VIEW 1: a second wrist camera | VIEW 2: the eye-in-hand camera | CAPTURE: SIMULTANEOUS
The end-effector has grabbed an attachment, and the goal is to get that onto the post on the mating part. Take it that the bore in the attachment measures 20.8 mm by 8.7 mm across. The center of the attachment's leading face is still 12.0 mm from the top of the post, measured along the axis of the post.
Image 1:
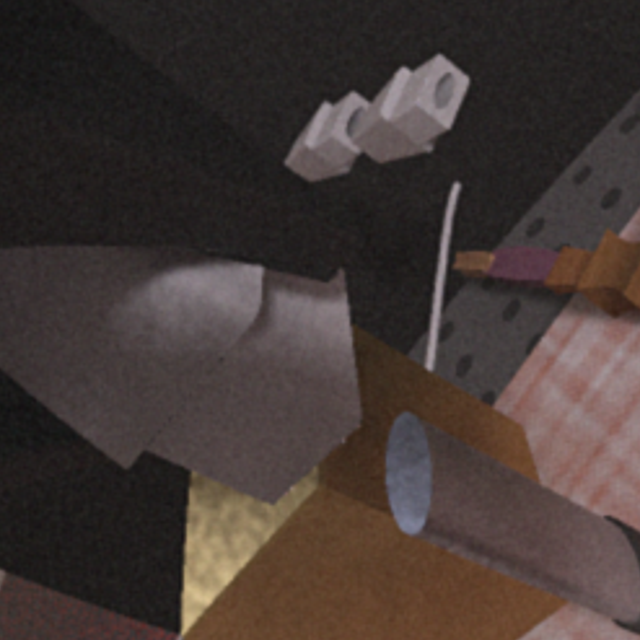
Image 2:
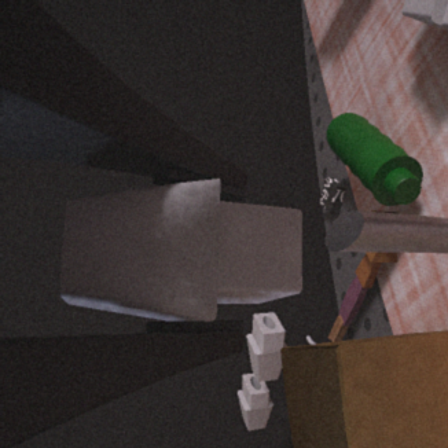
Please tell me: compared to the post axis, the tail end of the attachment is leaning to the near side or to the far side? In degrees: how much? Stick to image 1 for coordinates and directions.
near side, 5°
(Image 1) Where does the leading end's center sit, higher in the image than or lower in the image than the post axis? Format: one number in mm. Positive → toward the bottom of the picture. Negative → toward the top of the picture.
-4.2
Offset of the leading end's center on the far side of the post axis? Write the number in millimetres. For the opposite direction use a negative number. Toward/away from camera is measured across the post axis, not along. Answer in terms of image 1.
13.5
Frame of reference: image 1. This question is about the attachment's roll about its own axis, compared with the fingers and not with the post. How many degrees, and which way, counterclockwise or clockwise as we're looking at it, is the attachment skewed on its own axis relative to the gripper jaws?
2 degrees counterclockwise
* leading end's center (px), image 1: (307, 381)
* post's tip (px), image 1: (407, 469)
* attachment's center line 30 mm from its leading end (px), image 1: (115, 271)
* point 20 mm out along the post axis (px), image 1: (274, 402)
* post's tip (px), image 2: (342, 231)
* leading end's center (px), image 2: (276, 261)
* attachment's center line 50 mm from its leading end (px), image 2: (70, 255)
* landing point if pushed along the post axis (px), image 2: (321, 260)
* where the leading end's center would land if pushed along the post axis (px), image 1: (378, 418)
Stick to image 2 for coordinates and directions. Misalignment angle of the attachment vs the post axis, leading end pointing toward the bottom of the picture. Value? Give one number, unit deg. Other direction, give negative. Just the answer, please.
4
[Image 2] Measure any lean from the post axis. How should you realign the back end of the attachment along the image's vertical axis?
Tilt it down
